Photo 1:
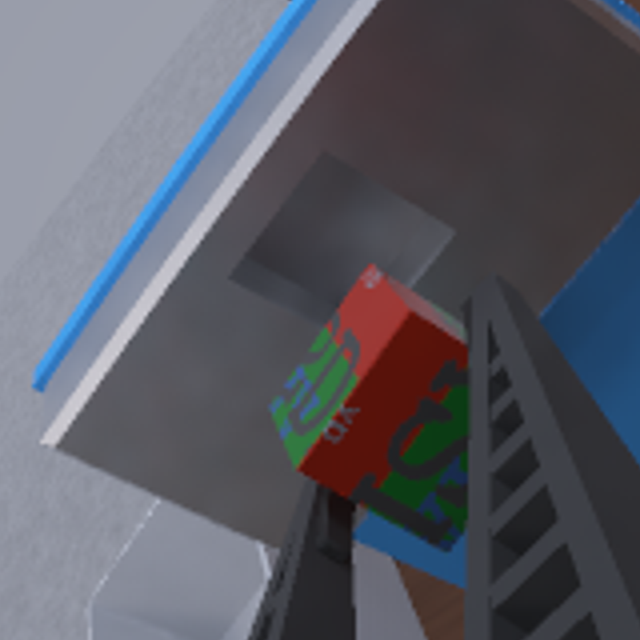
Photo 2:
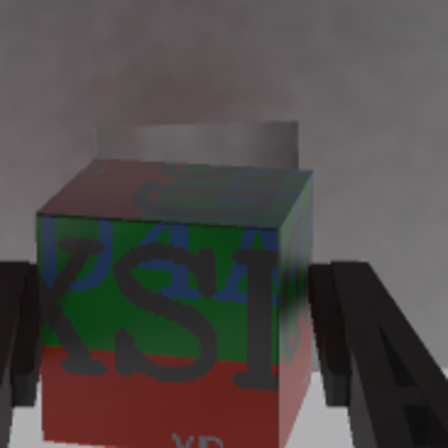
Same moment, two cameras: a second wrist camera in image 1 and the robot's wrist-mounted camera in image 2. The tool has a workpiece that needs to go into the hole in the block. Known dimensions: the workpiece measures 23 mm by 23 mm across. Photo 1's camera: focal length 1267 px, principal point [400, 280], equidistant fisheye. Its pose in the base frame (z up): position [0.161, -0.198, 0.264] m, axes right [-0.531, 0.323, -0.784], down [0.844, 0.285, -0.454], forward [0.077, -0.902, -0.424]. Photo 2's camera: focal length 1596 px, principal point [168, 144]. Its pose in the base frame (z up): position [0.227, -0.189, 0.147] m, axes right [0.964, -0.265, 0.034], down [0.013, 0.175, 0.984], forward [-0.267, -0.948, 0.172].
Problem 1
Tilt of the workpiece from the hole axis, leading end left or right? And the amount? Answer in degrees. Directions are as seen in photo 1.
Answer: 8 degrees left
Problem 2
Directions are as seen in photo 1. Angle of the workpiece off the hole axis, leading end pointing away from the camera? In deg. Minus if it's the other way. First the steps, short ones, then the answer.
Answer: Leading end at [388, 378]
20 mm back along its center line: [429, 437]
If it were straight, that would be at [415, 473]
The difference has a component of 27.5 px closer to the camera
At about 6.49 px/mm, that's 27.5 / 6.49 = 4.2 mm
Its rear end leans asin(4.2 / 20) = 12° that way, so its leading end points farther from the camera
Final answer: 12
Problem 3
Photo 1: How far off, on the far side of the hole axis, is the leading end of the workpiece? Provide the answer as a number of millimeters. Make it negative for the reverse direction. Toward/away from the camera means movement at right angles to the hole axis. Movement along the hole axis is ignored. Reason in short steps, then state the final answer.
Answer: Photo 1: leading end at [388, 378], hole at [342, 254]
Photo 2: leading end at [203, 269], hole at [198, 224]
Let g be the gap along the axis, d the offset away from photo 1's camera, and s the offset to the right in photo 1
s ≈ 1.5 mm
In photo 1 it looks 17.3 mm out along the axis: 0.5 g + 0.87 d - 0.01 s = 17.3
In photo 2 it looks 4.7 mm out along the axis: 0.22 g - 0.71 d - 0.67 s = 4.7
Solving: g = 31.6 mm, d = 1.8 mm
Final answer: 1.8
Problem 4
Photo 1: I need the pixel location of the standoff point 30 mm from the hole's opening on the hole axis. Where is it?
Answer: [372, 364]
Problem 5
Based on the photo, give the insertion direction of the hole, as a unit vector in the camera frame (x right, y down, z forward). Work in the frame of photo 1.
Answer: [-0.17, -0.50, 0.85]
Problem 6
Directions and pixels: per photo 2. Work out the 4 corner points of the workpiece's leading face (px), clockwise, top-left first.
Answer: [95, 157], [314, 169], [311, 381], [100, 363]
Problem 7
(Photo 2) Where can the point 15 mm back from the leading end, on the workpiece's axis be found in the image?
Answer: [169, 320]
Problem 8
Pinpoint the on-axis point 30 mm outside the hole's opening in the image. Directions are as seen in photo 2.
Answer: [203, 287]
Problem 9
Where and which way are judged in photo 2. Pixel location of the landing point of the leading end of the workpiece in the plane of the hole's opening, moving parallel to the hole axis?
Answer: [197, 206]
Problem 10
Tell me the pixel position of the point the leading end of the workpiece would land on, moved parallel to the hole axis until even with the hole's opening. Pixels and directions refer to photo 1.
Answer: [355, 261]
